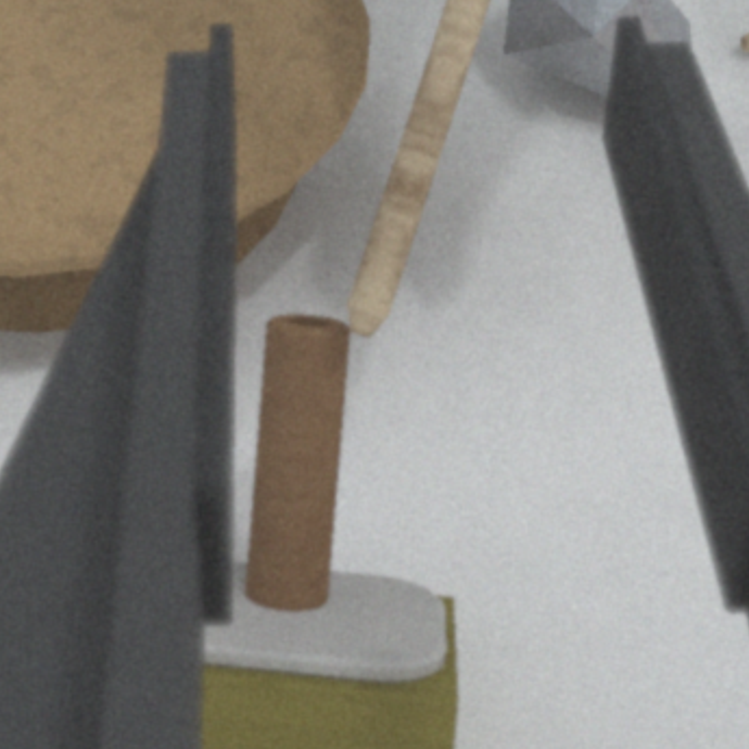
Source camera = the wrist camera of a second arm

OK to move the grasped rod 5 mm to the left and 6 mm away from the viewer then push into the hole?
Not yet. Tilt the grasped rod's back end 13 degrees to the left and 18 degrees toward the viewer, pivoting on its tip. Then make that move, and slide it straight in.

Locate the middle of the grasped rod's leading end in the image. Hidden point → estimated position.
[359, 334]

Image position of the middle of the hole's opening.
[308, 321]

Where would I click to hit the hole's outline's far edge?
[309, 317]

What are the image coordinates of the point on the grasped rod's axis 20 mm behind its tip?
[425, 133]

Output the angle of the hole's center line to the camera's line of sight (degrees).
79

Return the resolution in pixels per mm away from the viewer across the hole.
2.1

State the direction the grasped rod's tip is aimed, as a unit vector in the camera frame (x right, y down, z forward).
[-0.32, 0.92, -0.22]

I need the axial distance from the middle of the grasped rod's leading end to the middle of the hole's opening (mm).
0

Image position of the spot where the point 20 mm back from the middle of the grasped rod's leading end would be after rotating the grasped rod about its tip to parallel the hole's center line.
[378, 118]

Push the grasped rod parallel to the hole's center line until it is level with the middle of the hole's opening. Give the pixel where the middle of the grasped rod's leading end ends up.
[359, 339]
